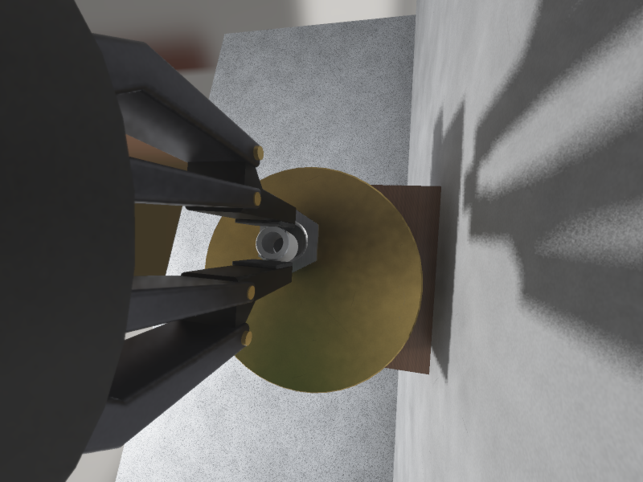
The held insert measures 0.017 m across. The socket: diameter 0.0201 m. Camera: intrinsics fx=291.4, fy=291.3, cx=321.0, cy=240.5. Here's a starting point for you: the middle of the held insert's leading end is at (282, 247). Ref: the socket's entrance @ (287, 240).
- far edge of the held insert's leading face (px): (267, 246)
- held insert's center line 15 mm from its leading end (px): (274, 243)
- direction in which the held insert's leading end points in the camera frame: [0.13, 0.13, 0.98]
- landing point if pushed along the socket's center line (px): (287, 247)
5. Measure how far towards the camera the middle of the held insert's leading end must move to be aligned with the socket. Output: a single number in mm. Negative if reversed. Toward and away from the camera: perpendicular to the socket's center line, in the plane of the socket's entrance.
0
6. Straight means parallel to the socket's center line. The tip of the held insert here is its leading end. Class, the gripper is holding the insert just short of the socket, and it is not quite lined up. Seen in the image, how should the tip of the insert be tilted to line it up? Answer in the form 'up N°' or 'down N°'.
up 7°
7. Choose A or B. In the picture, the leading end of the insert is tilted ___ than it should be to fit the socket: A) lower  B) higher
A
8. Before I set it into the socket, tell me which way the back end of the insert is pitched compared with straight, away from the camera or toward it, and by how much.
Toward the camera by 5°
